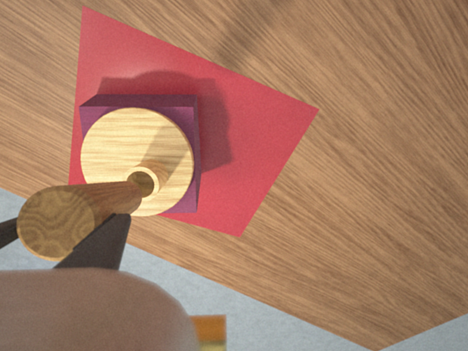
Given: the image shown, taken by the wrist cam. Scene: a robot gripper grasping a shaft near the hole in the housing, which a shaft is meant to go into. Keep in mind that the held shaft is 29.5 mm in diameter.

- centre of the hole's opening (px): [140, 184]
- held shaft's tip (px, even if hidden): [125, 197]
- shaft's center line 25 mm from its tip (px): [119, 199]
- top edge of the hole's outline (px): [139, 170]
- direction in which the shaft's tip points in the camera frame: [-0.21, 0.01, 0.98]
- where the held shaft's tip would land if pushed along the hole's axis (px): [140, 184]
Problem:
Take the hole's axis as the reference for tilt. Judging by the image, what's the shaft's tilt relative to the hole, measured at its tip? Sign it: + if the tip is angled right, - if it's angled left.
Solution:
-10.5°
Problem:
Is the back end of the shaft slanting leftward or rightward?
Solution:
It slants rightward.
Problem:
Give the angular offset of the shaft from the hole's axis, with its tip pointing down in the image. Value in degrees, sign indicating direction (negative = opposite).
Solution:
13.2
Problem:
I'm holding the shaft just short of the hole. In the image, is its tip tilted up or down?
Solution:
Down
